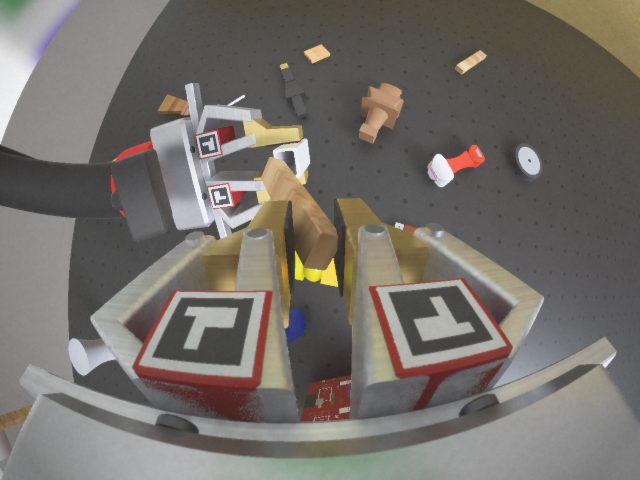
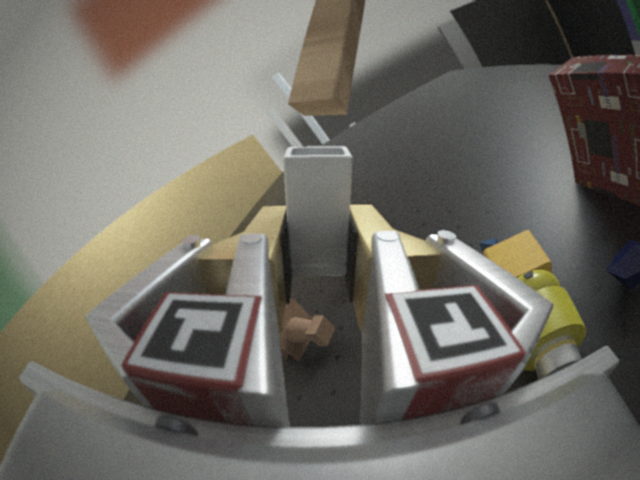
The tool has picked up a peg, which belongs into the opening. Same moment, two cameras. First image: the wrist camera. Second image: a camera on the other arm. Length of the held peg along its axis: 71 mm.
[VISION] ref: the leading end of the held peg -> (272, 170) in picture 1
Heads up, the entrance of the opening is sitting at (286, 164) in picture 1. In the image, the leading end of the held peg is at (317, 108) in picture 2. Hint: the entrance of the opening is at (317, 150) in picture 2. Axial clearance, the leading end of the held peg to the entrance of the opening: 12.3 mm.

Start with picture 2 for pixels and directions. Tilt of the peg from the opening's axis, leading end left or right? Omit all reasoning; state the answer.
left
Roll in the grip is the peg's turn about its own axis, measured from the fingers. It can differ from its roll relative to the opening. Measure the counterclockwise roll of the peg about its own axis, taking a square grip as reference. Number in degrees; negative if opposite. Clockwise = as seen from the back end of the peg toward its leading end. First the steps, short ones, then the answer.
Across its leading end, its midline runs from (295, 110) to (340, 107)
Square in the fingers, that would run from (291, 105) to (343, 112)
So it's rolled about 28° clockwise
Answer: -28
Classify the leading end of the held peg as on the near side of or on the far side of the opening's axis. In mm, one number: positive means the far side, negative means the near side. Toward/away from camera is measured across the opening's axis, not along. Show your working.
Picture 2: leading end at (317, 108), opening at (317, 150)
Picture 1: leading end at (272, 170), opening at (286, 164)
Let g be the gap along the axis, d the offset away from picture 2's camera, and s the offset to the right in picture 2
s ≈ 0.0 mm
In picture 2 it looks 11.0 mm out along the axis: 0.98 g + 0.21 d = 11.0
In picture 1 it looks 7.3 mm out along the axis: 0.31 g - 0.75 d + 0.58 s = 7.3
Solving: g = 12.2 mm, d = -4.7 mm
Answer: -4.7
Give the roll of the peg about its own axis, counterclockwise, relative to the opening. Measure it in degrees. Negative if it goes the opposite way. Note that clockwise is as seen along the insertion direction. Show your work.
Across its leading end, its midline runs from (295, 110) to (340, 107)
Matched to the opening, that would run from (291, 104) to (342, 113)
So it's rolled about 33° clockwise
Answer: -33
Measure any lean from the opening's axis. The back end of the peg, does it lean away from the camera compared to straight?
Yes
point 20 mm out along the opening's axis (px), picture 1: (277, 173)
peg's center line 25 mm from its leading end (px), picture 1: (284, 189)
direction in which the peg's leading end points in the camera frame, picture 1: [-0.36, -0.57, 0.74]
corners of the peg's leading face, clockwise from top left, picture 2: (286, 103), (332, 98), (347, 114), (304, 116)
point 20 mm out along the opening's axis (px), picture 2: (317, 79)
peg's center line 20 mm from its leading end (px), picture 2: (330, 47)
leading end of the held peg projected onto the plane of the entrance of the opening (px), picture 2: (317, 154)
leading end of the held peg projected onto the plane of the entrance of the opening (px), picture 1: (278, 164)
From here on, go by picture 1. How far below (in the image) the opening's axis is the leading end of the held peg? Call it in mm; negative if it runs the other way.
0.4
